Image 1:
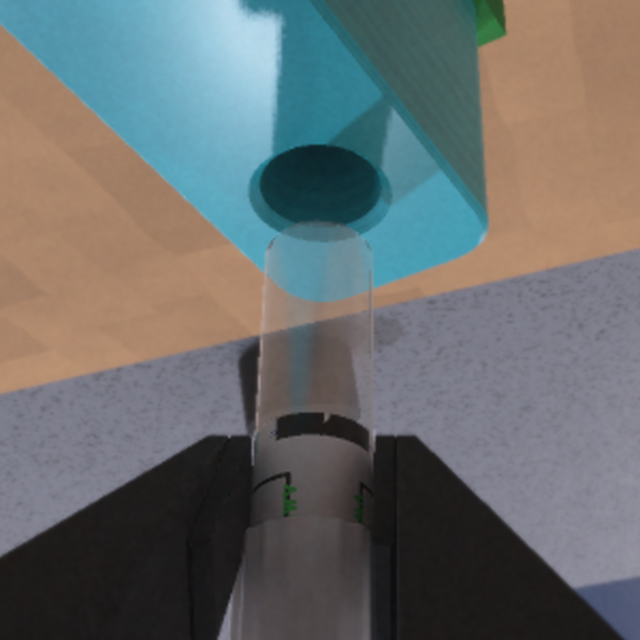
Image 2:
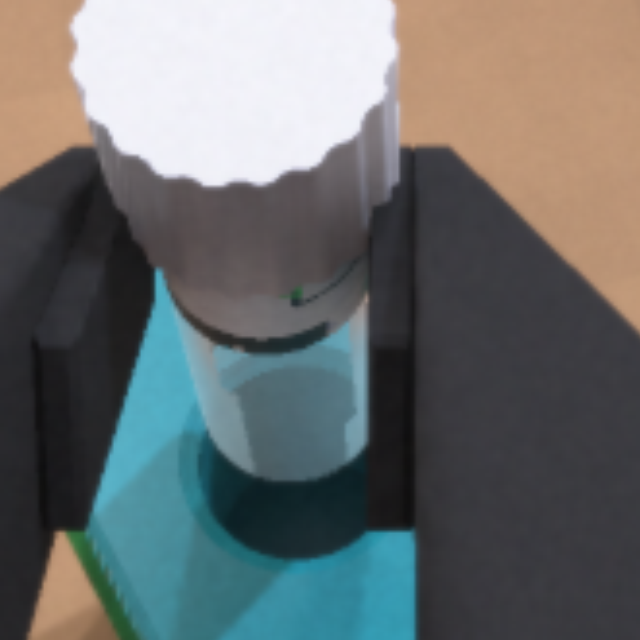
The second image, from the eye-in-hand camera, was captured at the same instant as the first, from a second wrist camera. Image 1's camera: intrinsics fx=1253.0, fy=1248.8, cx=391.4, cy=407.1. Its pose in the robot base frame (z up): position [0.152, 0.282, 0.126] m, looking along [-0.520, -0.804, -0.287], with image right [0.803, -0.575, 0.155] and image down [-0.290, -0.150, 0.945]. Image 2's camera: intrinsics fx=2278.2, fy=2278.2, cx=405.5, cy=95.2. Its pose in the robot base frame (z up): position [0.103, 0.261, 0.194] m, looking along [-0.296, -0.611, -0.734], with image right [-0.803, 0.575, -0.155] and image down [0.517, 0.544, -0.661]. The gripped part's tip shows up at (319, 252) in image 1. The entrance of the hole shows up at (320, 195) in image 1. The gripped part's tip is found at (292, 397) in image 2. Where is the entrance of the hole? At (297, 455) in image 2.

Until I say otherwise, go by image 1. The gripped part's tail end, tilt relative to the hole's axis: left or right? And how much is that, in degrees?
Right, 0.2°
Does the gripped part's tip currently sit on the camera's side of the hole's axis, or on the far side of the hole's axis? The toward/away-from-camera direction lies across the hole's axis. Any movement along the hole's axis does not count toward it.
Far side
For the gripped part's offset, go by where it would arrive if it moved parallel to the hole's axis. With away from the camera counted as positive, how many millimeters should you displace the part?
-1.9 mm
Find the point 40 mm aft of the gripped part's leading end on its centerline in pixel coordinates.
(311, 557)
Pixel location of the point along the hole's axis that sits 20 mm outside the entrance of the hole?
(315, 330)
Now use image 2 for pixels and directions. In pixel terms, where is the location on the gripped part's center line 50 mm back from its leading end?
(240, 76)
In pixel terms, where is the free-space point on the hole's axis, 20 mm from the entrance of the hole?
(283, 361)
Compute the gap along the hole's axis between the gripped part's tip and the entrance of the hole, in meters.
0.0072 m
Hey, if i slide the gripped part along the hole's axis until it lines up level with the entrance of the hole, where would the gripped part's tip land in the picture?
(297, 430)
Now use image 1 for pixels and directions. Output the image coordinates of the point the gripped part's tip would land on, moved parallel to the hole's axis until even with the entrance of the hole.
(321, 206)
